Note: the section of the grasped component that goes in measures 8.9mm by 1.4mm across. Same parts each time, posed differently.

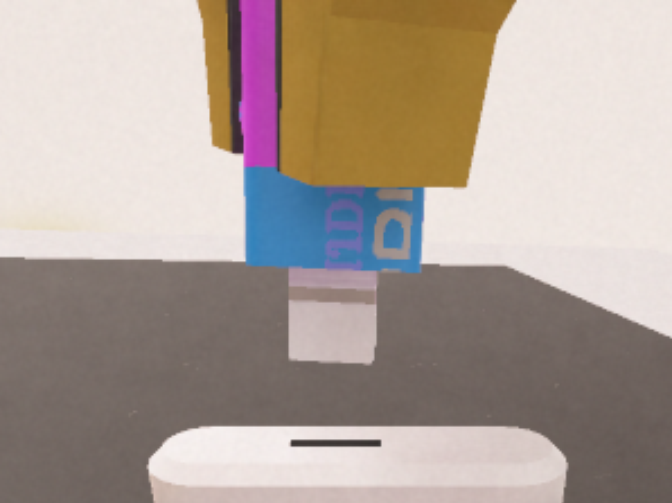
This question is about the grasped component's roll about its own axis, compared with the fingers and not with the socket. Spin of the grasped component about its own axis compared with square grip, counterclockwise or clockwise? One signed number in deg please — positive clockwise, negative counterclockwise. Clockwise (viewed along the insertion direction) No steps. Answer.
31

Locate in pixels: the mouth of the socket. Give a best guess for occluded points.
(335, 442)

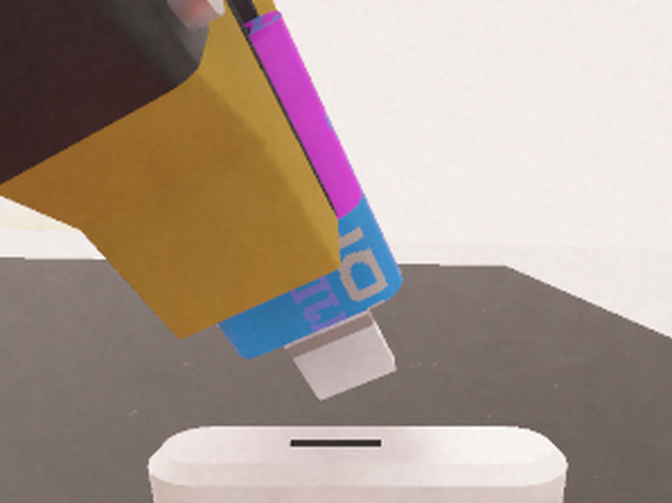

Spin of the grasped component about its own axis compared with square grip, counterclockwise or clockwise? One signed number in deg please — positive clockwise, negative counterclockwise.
0

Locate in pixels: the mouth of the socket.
(335, 442)

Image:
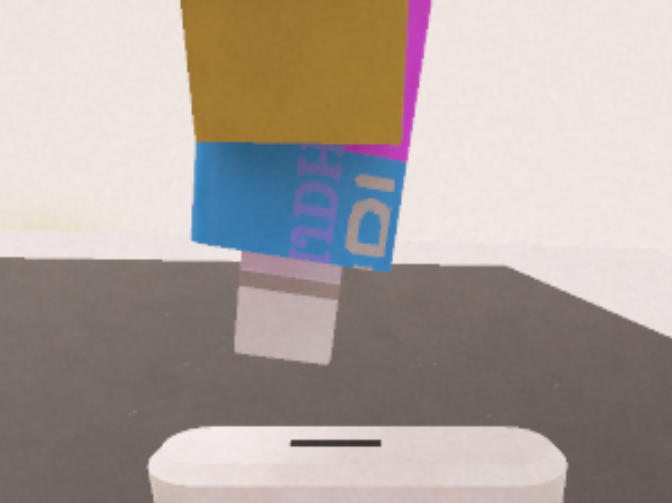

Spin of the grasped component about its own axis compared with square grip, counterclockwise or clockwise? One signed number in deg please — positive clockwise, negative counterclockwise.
0

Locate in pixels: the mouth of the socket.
(335, 442)

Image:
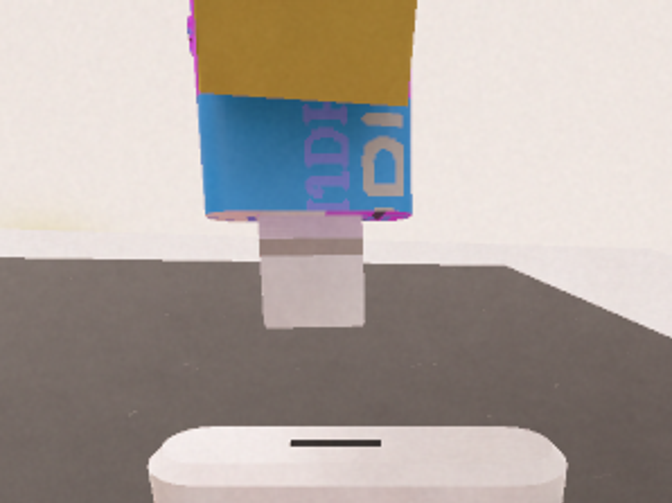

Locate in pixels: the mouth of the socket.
(335, 442)

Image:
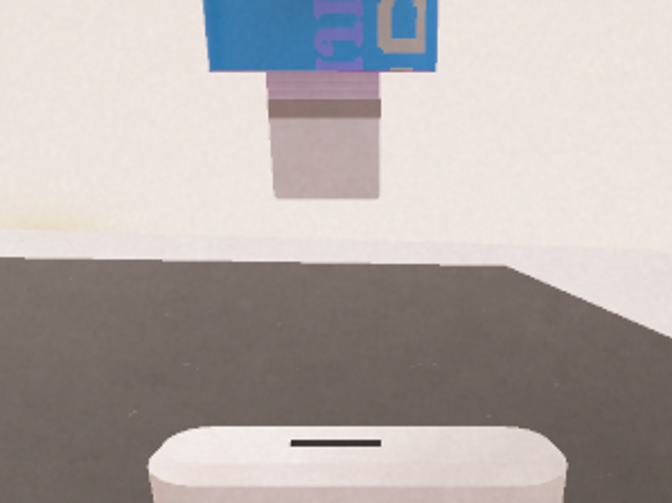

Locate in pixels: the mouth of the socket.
(335, 442)

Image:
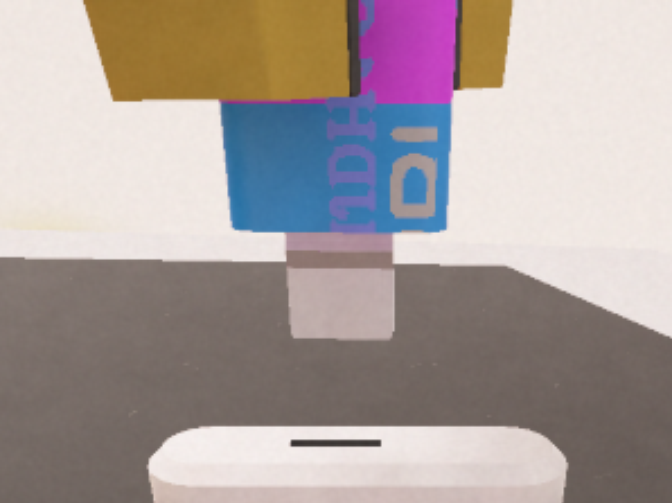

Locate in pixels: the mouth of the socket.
(335, 442)
